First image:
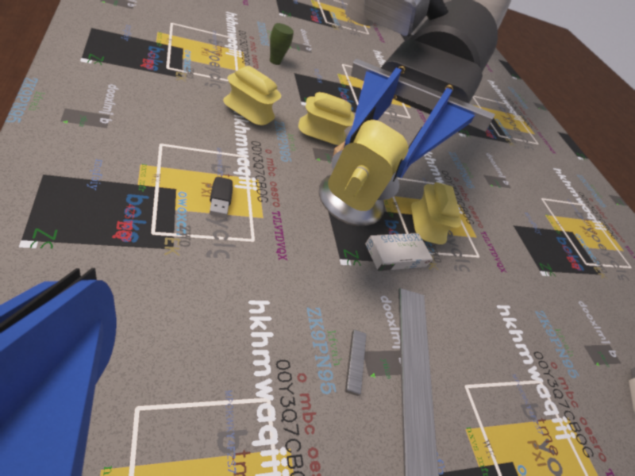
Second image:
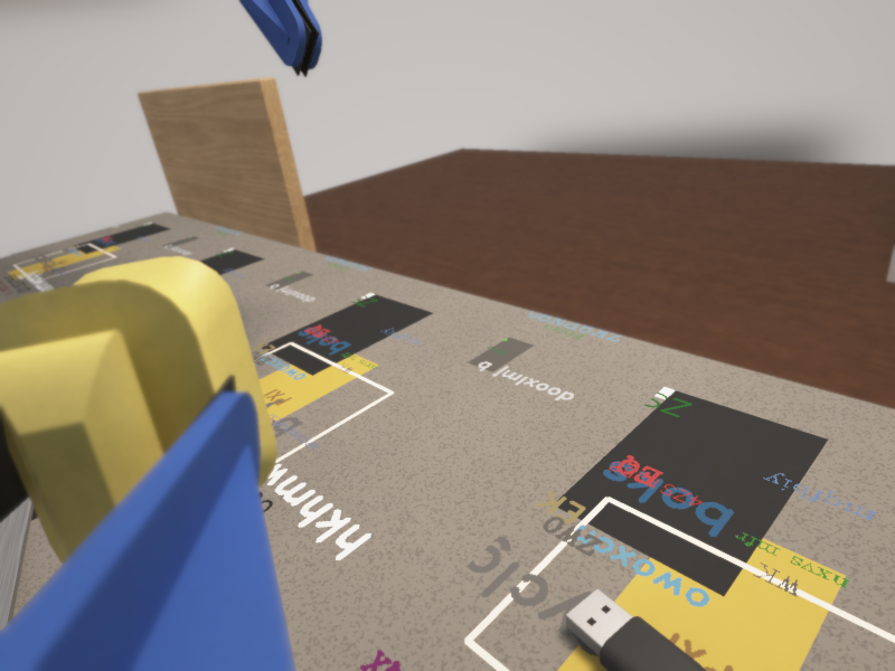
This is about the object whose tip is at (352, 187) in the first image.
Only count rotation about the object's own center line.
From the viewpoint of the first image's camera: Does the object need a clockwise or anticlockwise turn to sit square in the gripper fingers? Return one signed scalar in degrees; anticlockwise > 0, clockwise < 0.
+11
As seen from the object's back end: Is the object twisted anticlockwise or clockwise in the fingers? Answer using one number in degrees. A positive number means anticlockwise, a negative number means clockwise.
+11
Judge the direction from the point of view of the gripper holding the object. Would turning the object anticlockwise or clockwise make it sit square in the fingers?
Clockwise
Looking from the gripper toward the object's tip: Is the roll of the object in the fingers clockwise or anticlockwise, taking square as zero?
Anticlockwise
